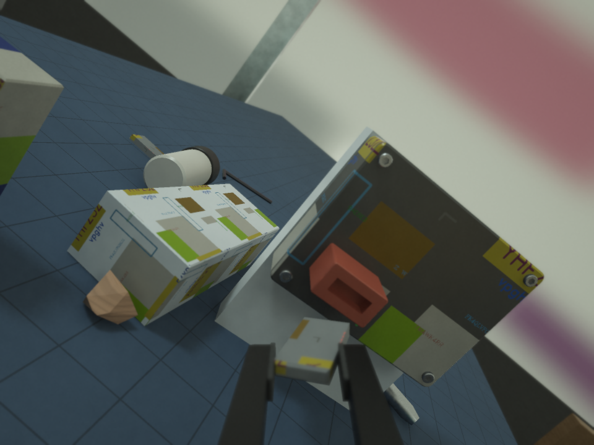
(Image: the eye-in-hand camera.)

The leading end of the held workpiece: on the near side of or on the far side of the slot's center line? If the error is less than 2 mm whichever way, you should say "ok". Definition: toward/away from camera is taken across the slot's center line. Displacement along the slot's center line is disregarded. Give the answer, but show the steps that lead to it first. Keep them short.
Tip at [327, 325], slot at [349, 296]
Gap along the axis ≈ 14.8 mm
Pushed straight in, it lands at [324, 303]
Its miss has a component of 3.0 px to the far side
Scale that way ≈ 2.44 px/mm
Offset = 3.0 / 2.44 = 1.2 mm
So: ok
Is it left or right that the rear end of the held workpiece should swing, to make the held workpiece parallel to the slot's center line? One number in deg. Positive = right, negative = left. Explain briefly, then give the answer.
Tip at [327, 325]
30 mm back along its center line: [302, 369]
If it were straight, that would be at [334, 386]
The difference has a component of 27.9 px left
At about 3.74 px/mm, that's 27.9 / 3.74 = 7.5 mm
Its rear end leans asin(7.5 / 30) = 14° that way, so its tip points right
So: 14
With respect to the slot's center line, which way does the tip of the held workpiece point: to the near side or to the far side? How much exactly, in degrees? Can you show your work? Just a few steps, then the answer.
Tip at [327, 325]
30 mm back along its center line: [302, 369]
If it were straight, that would be at [334, 386]
The difference has a component of 18.5 px to the near side
At about 3.15 px/mm, that's 18.5 / 3.15 = 5.9 mm
Its rear end leans asin(5.9 / 30) = 11° that way, so its tip points to the far side
So: 11° to the far side
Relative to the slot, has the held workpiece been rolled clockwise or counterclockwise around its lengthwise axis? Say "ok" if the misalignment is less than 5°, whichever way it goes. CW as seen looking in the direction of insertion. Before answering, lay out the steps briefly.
Across its tip, its midline runs from [307, 323] to [347, 328]
Matched to the slot, that would run from [311, 311] to [342, 339]
So it's rolled about 38° counterclockwise
So: Counterclockwise
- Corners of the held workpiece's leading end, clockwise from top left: [307, 318], [347, 324], [347, 332], [307, 327]
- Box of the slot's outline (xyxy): [326, 277, 372, 314]
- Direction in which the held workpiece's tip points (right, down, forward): [0.28, -0.16, 0.95]
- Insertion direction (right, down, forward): [0.00, -0.31, 0.95]
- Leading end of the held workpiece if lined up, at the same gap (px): [355, 317]
